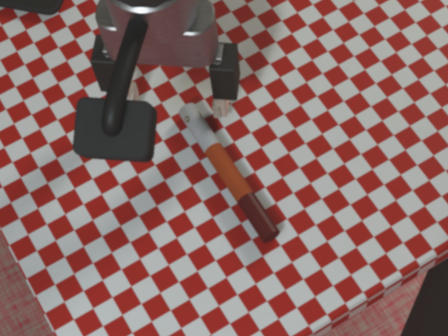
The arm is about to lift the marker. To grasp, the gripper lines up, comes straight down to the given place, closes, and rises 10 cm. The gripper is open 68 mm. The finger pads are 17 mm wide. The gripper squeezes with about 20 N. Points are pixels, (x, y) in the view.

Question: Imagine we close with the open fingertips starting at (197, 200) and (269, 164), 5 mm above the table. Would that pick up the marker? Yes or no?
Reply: Yes
